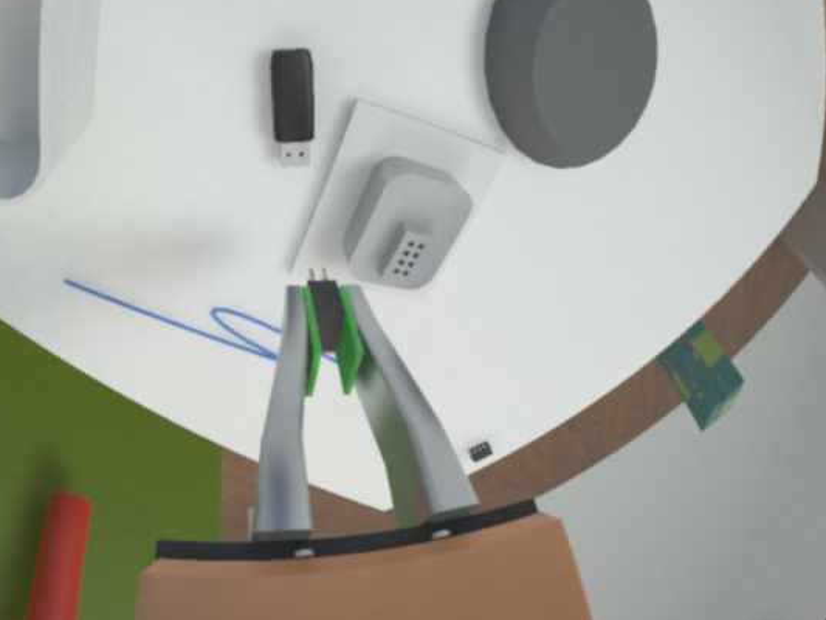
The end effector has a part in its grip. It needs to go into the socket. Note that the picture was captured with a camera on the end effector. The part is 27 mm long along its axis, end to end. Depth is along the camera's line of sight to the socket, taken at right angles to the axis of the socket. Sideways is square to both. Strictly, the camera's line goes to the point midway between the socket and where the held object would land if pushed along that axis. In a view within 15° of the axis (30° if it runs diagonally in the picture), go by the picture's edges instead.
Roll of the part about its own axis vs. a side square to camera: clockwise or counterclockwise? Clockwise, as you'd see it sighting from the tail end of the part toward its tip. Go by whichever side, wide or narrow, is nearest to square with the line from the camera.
Clockwise
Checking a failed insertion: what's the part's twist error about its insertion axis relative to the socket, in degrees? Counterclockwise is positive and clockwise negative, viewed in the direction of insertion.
14°
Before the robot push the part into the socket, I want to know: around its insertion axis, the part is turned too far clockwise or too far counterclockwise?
Too far counterclockwise
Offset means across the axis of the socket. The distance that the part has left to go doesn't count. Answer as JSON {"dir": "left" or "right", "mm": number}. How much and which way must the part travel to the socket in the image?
{"dir": "right", "mm": 41}
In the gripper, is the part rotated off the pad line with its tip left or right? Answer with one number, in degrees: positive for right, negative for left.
0
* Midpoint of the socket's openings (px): [408, 259]
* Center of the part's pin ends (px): [314, 284]
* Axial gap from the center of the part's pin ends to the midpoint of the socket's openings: 12 mm
